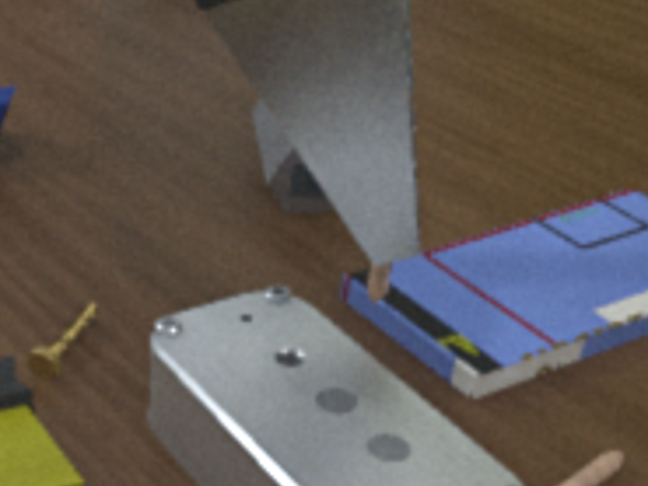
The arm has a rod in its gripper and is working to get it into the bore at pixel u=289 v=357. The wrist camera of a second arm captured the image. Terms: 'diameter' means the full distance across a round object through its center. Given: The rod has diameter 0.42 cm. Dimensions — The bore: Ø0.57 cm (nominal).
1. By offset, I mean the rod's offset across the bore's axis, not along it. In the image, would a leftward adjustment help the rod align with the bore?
Yes
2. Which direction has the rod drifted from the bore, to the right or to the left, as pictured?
It has drifted to the right.
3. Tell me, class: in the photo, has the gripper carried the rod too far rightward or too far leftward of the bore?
It has carried it too far rightward.
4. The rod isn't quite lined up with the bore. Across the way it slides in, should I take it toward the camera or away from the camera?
toward
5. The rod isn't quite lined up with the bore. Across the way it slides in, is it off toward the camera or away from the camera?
away
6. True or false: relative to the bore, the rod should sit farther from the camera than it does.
False
